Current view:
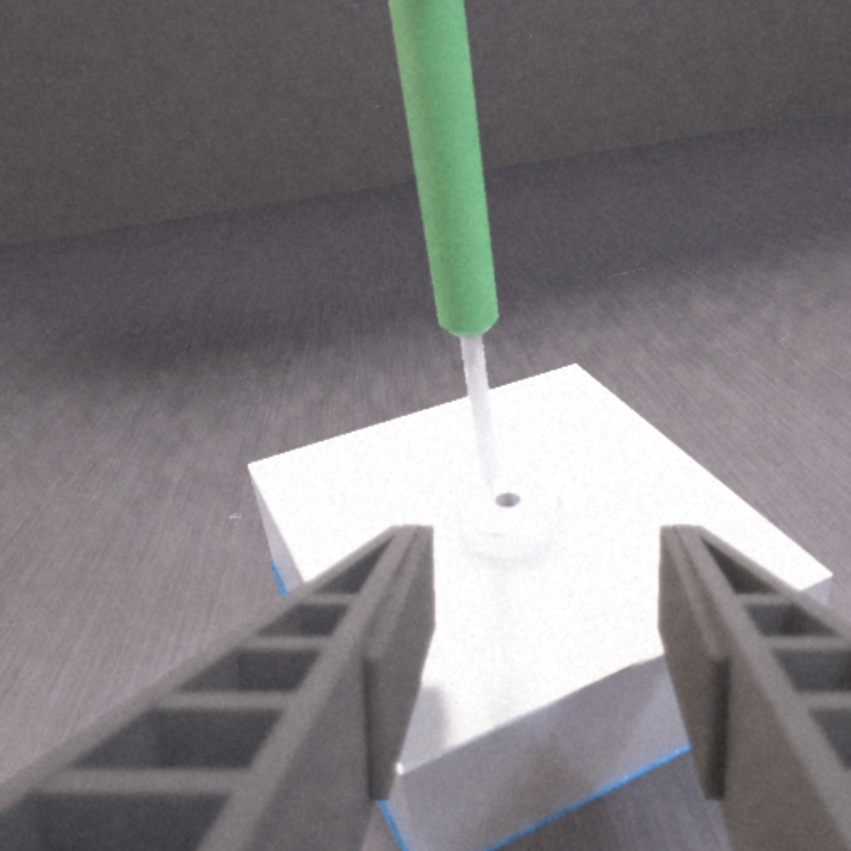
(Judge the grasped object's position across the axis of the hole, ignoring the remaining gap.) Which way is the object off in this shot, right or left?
It's off to the left.

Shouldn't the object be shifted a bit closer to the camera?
No

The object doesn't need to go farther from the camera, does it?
Yes, it does.

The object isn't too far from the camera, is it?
No, it isn't.

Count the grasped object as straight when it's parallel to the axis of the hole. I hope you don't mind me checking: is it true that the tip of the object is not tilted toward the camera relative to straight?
Yes

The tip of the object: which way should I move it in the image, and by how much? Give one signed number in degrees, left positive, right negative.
2°

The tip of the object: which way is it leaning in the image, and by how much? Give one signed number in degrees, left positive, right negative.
-2°

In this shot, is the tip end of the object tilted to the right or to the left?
It's tilted to the right.
